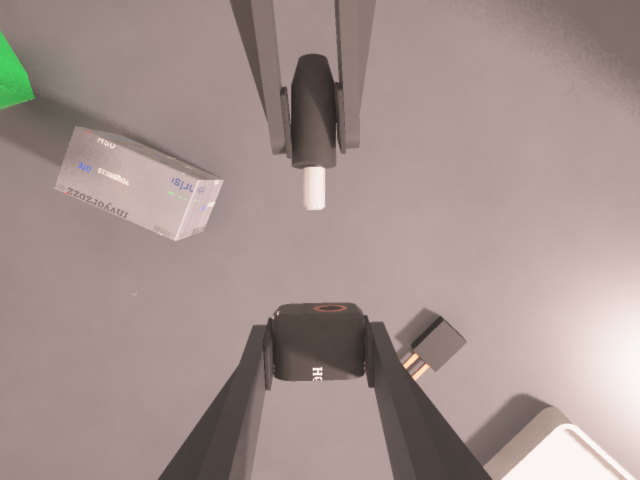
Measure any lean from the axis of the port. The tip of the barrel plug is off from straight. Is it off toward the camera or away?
toward
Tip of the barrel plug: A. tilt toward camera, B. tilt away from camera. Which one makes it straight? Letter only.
B
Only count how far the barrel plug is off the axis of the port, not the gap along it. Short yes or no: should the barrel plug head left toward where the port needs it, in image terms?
No
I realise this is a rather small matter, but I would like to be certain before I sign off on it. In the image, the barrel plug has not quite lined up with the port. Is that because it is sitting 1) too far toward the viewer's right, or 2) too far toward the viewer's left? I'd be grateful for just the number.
2
